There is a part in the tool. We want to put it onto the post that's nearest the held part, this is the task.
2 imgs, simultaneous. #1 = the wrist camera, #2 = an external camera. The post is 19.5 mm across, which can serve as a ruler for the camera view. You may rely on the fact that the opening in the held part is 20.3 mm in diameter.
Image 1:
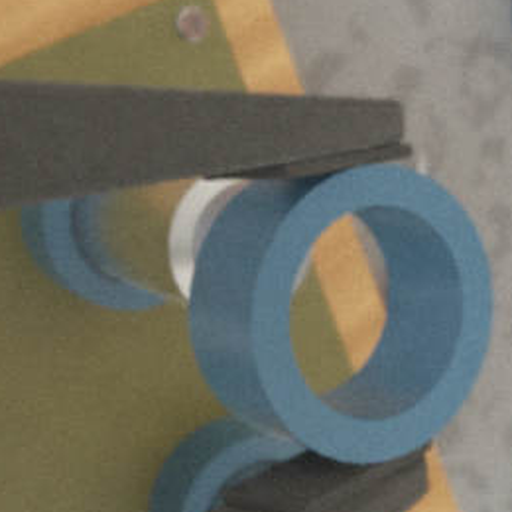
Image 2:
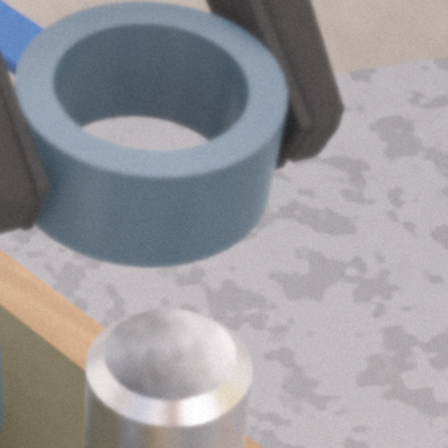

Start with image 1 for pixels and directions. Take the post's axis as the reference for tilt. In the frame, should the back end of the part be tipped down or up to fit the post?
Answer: down
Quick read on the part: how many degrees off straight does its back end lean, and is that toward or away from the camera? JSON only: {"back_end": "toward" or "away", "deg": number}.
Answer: {"back_end": "away", "deg": 3}
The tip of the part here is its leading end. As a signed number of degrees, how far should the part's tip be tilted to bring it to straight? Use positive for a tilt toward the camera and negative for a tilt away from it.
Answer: -3°
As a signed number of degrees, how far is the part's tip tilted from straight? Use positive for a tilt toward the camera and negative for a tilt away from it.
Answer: +3°
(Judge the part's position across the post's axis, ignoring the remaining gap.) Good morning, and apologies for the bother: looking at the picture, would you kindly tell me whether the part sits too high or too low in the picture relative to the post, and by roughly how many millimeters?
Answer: Too low, by 4.0 mm
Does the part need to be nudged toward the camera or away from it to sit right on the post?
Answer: Away from it
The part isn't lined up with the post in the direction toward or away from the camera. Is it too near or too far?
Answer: Too near
